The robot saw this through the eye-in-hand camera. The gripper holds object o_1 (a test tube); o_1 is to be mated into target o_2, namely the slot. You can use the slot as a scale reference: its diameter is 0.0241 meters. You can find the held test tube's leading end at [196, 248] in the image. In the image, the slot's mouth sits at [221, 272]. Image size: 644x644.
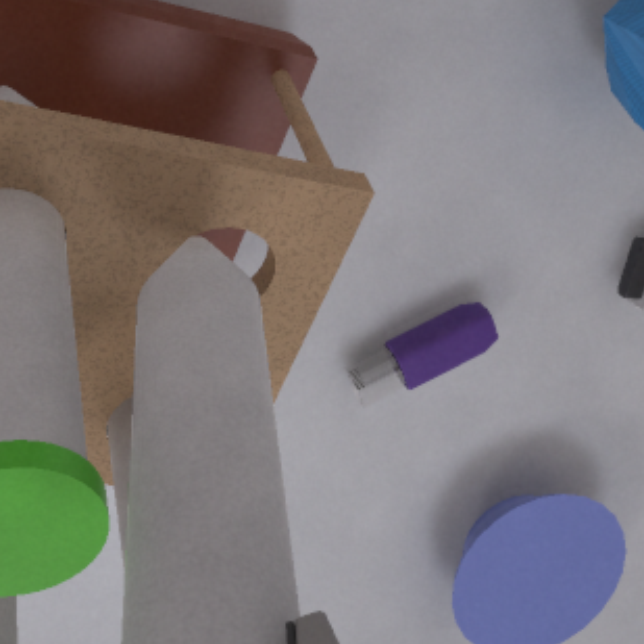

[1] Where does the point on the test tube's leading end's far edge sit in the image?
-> [199, 259]
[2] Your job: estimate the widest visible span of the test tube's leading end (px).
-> 28
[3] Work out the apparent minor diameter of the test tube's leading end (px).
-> 24
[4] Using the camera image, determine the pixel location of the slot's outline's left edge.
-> [167, 287]
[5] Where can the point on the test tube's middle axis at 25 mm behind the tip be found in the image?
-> [199, 320]
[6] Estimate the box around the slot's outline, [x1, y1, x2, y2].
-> [166, 227, 275, 315]
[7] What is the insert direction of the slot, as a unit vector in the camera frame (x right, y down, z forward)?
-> [-0.18, -0.53, 0.83]
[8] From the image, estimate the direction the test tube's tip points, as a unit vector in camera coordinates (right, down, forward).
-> [-0.04, -0.47, 0.88]
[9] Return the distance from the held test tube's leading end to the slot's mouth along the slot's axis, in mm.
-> 3.7
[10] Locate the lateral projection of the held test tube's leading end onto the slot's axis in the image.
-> [224, 283]
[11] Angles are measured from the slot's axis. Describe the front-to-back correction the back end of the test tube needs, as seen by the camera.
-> Leaning away from the camera
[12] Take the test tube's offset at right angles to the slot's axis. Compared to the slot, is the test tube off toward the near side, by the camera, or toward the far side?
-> Toward the near side, 11.3 mm.
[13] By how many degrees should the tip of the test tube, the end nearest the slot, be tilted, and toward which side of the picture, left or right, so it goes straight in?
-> 7° to the left
